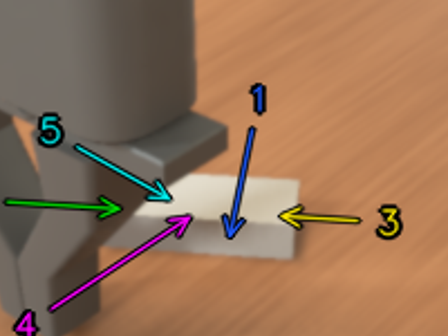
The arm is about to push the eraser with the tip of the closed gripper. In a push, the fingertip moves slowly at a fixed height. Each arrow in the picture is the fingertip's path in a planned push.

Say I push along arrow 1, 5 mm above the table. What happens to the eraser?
It slides, and turns clockwise by about 35° (seen from above).
